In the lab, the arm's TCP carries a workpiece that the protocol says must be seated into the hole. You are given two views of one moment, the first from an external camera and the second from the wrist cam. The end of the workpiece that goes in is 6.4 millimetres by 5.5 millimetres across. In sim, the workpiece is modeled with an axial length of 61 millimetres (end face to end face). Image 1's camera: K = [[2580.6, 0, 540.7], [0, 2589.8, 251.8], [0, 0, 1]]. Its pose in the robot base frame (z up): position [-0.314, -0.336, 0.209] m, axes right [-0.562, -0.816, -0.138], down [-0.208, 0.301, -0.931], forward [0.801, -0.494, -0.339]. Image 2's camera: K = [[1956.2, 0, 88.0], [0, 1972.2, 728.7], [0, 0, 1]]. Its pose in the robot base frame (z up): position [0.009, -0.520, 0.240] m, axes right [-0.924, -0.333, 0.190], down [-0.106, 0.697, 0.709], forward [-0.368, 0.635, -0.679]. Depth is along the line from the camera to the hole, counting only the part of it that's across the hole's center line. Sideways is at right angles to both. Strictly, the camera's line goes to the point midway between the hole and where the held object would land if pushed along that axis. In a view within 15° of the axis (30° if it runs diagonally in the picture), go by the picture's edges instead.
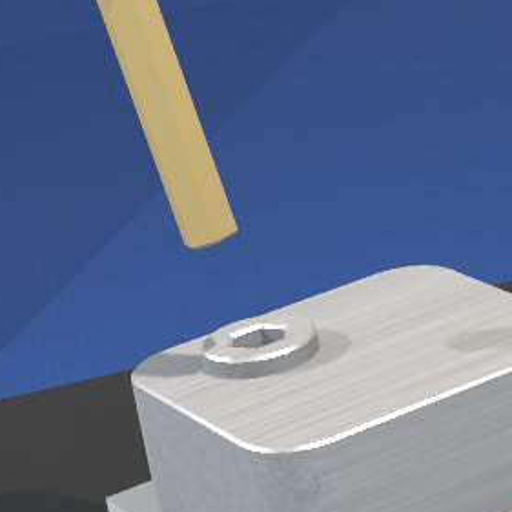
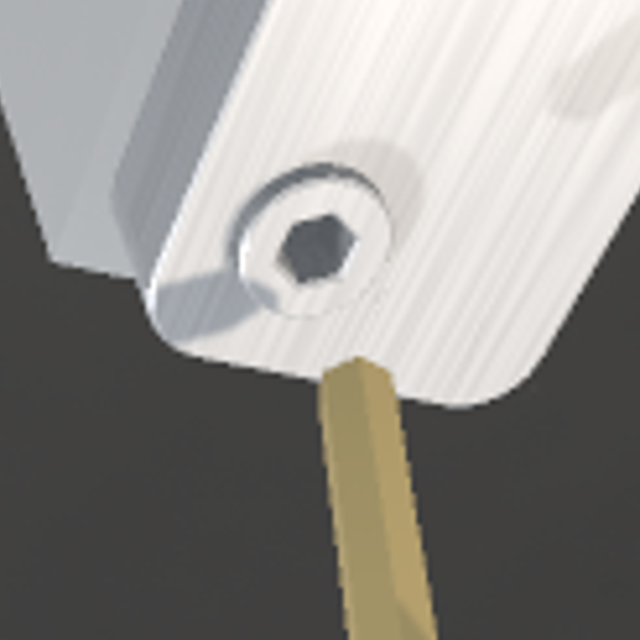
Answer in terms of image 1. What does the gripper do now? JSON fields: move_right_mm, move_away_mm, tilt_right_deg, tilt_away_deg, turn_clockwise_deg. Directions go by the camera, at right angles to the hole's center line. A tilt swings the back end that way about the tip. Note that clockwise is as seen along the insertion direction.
{"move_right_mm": 3.0, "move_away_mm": 2.6, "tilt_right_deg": 9, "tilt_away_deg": -7, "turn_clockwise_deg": 20}
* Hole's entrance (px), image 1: (258, 335)
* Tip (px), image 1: (212, 240)
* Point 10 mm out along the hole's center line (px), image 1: (242, 253)
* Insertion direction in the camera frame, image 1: [0.14, 0.93, 0.34]
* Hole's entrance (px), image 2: (317, 251)
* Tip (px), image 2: (354, 384)
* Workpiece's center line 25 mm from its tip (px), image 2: (386, 604)
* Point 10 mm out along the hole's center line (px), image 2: (351, 320)
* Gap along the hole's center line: 13 mm
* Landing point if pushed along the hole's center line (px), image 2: (311, 292)
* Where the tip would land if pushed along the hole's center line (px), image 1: (233, 348)

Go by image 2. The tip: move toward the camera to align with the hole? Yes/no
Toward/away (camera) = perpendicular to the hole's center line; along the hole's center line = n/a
Yes

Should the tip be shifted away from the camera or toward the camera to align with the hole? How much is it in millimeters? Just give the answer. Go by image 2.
Toward, 3 mm
